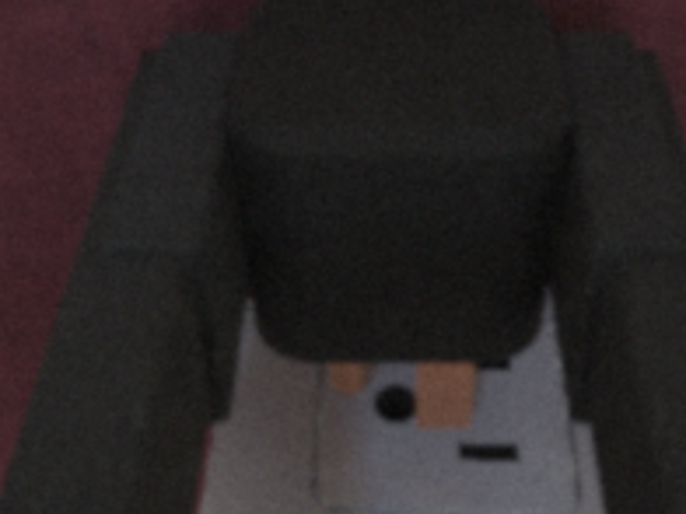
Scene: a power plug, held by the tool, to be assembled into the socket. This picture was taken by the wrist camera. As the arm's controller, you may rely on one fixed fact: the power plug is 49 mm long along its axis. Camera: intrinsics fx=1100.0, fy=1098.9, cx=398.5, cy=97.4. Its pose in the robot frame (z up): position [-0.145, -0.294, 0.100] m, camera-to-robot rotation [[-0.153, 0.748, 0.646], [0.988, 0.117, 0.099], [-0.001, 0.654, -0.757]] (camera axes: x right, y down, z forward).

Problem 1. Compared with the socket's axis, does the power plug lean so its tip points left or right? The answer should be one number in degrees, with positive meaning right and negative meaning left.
3
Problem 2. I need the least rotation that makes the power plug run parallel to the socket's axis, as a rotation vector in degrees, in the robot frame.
[0, 3, -2]
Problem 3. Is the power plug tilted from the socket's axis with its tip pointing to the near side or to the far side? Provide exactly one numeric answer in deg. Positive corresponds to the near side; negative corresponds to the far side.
3
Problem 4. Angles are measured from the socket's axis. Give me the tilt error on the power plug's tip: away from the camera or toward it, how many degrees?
Toward the camera, 3°
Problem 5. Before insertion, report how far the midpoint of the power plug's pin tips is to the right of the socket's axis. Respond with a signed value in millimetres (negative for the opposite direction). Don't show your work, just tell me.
-5.8
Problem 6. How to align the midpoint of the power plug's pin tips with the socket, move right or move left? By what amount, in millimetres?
right, 5.8 mm
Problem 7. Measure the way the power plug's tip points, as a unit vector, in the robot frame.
[0.99, 0.15, 0.05]
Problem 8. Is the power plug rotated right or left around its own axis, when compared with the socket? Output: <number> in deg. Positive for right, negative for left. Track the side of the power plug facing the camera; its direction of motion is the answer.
0
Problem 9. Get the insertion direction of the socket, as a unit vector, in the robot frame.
[0.99, 0.11, 0.00]
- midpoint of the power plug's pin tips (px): (399, 380)
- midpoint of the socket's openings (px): (444, 404)
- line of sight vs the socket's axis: 34 degrees
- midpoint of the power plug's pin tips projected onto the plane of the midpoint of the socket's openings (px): (397, 400)
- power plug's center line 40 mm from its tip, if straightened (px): (416, 138)
